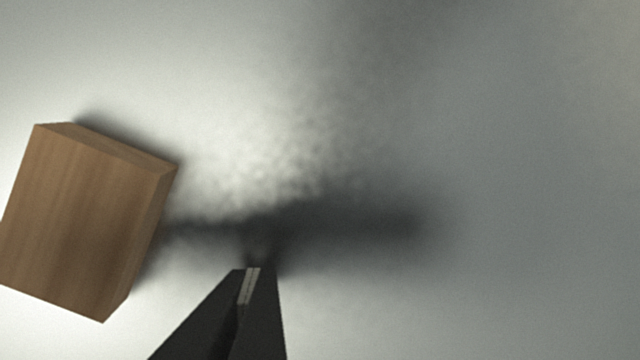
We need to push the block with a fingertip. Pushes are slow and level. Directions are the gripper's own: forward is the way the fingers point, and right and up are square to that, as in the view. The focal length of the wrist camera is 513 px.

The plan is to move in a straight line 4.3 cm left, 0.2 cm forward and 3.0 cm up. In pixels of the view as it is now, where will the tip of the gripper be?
(83, 168)

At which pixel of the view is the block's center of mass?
(85, 219)

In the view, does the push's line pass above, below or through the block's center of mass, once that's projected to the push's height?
Above it

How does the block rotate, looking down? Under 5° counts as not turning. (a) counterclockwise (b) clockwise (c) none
a
